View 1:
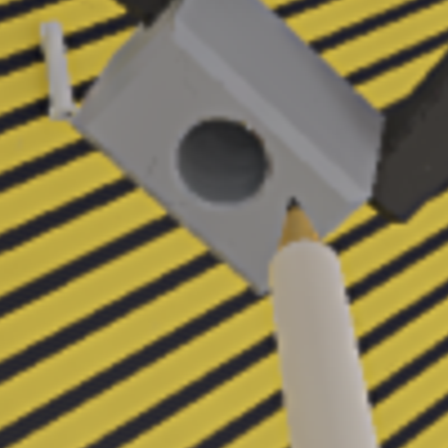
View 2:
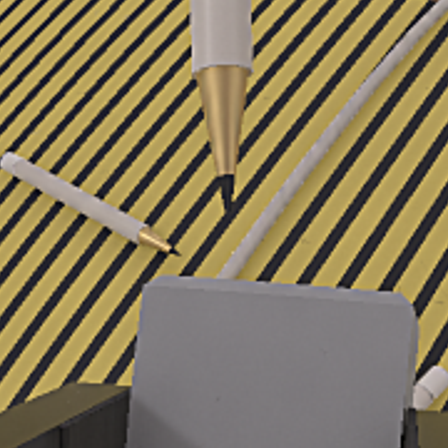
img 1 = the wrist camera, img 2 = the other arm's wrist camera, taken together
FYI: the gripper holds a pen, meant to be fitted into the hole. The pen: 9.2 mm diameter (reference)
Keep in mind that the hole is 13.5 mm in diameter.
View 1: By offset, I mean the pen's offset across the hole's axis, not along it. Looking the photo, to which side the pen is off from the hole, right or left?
Right
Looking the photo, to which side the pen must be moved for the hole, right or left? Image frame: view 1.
Left
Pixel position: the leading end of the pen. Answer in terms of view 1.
[292, 200]
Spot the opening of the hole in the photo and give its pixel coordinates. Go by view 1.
[221, 164]
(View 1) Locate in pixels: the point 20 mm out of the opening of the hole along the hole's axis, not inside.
[198, 223]
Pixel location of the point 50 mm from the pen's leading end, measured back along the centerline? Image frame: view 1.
[324, 393]
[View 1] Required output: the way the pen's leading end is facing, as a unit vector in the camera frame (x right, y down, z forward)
[-0.11, -0.43, 0.89]
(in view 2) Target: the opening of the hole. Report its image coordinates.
[287, 293]
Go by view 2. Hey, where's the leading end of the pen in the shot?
[228, 211]
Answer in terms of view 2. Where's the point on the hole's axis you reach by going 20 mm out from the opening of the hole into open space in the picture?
[302, 166]
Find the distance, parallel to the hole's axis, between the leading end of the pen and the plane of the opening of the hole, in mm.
10.3 mm
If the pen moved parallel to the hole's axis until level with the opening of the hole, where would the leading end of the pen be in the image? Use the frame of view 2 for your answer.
[219, 280]
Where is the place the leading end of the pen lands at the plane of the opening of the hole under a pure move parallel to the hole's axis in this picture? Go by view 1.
[301, 171]
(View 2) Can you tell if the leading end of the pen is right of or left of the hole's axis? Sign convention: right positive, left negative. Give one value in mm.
-10.3
